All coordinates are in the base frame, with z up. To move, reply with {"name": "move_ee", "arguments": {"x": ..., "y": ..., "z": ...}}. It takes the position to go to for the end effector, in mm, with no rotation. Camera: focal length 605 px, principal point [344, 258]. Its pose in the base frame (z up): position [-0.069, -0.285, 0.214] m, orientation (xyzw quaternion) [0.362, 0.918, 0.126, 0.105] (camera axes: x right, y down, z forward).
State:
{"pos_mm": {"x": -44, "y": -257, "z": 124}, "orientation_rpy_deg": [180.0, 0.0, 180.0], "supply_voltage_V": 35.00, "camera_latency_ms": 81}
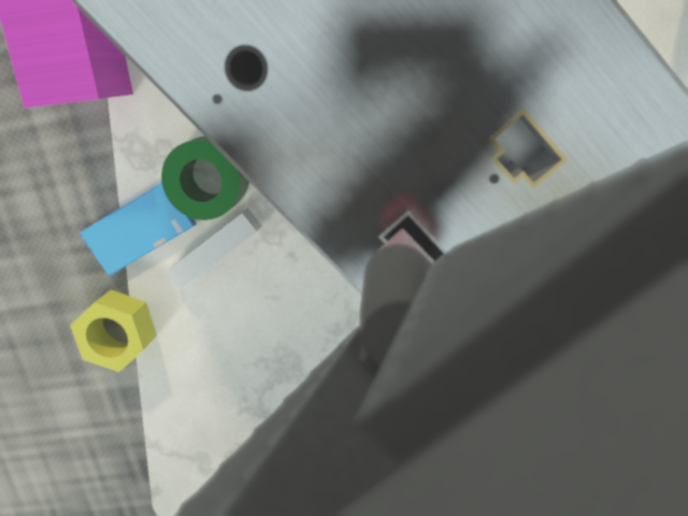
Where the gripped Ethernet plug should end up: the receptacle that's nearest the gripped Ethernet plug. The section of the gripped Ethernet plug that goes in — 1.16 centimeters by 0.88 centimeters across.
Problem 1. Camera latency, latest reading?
81 ms

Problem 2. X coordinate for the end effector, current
-44
